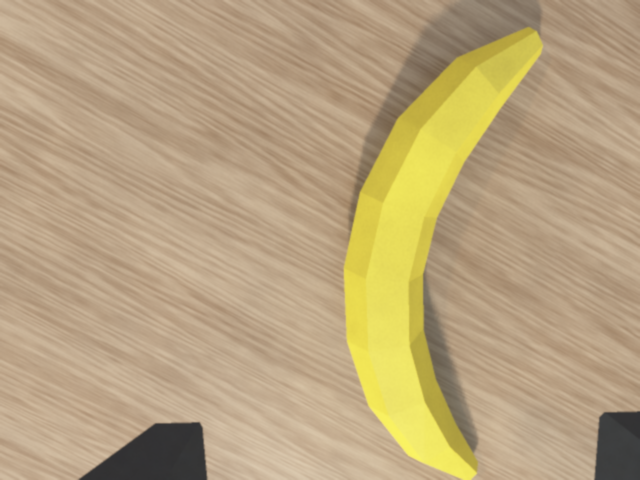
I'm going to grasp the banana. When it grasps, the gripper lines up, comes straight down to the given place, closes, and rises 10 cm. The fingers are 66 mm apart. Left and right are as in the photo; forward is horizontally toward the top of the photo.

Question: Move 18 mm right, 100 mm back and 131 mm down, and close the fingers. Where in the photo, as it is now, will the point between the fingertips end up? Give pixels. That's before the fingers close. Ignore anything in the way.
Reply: (394, 476)

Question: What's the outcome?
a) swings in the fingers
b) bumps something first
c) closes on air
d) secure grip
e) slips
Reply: b

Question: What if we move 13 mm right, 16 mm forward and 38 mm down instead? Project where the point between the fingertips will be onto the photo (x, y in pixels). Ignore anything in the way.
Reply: (433, 297)

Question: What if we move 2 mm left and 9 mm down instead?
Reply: (381, 428)

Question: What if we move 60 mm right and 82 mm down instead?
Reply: (551, 303)

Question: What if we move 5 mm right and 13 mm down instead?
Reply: (414, 418)

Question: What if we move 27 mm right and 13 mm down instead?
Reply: (527, 417)

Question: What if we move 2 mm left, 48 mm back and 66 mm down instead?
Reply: (361, 462)
